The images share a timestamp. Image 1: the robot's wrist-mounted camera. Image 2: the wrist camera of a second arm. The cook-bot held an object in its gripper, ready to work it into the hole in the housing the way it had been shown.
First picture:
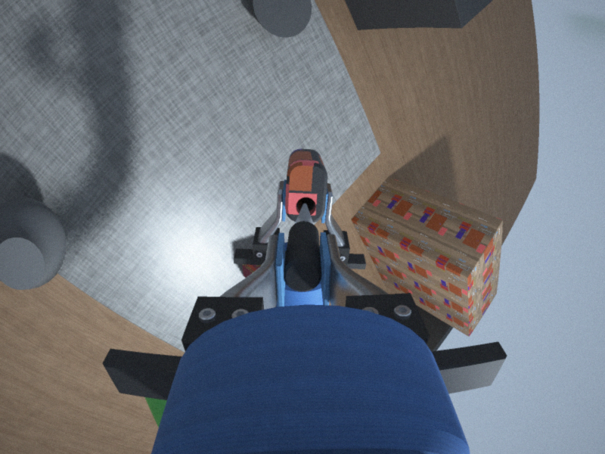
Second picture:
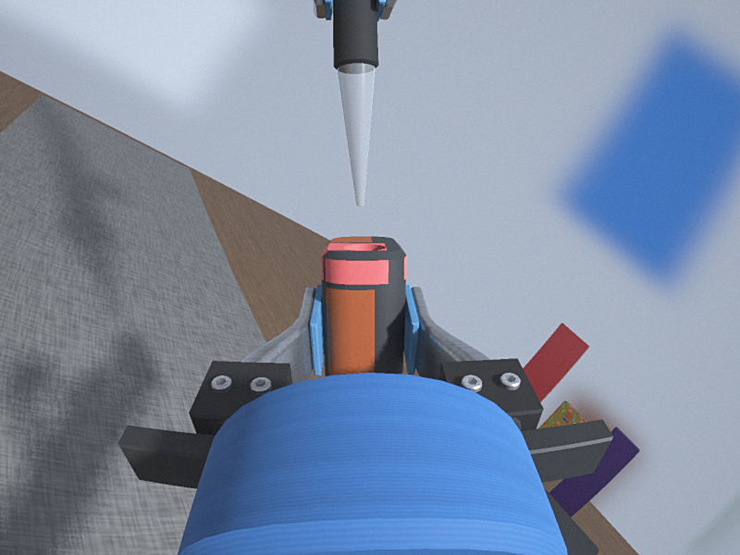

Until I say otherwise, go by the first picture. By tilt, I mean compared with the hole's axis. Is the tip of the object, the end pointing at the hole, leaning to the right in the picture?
Yes

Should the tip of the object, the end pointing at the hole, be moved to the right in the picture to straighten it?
No

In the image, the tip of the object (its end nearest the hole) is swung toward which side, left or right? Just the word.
right

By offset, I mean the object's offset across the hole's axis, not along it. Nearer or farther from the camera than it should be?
nearer
